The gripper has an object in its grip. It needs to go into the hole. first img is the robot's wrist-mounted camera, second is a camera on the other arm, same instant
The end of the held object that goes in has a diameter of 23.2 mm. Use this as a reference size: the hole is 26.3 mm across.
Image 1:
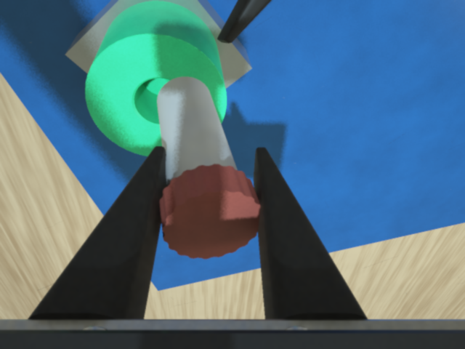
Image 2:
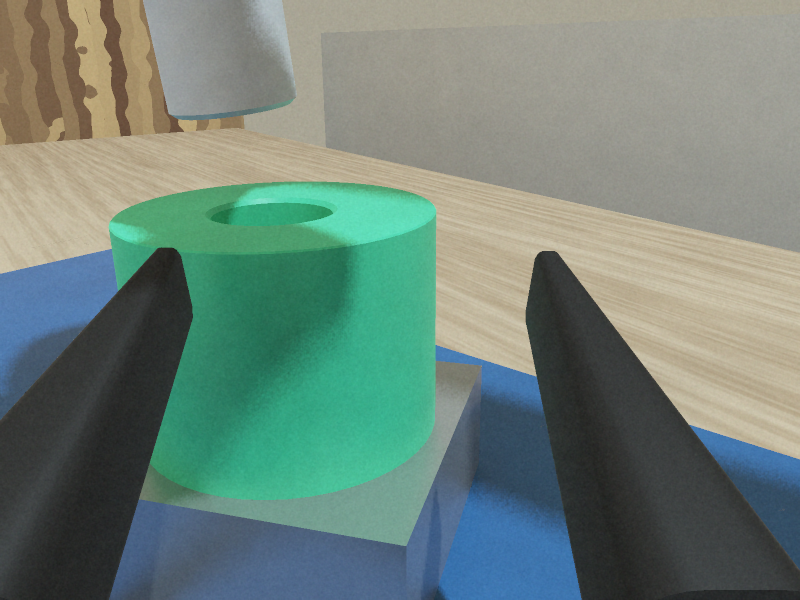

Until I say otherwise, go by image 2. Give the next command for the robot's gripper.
Swing the object's rear end 6 deg right and 2 deg away from the camera, pivoting on its tip. Move the object 6 mm right and 18 mm away from the camera. Then push it straight in.
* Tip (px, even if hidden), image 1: (184, 100)
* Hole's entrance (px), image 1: (160, 103)
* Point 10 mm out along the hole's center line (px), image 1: (160, 114)
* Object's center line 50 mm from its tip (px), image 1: (202, 177)
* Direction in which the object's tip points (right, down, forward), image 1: [-0.22, -0.65, 0.73]
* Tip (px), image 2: (234, 109)
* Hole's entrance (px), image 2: (272, 210)
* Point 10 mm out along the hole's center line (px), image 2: (268, 164)
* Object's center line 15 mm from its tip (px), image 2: (217, 21)
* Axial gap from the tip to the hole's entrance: 23 mm
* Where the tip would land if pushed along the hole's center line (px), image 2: (245, 231)
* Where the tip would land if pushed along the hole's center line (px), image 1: (184, 76)
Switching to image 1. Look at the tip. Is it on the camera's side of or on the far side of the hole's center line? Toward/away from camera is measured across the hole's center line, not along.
Camera's side
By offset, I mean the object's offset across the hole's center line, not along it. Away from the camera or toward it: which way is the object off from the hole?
toward
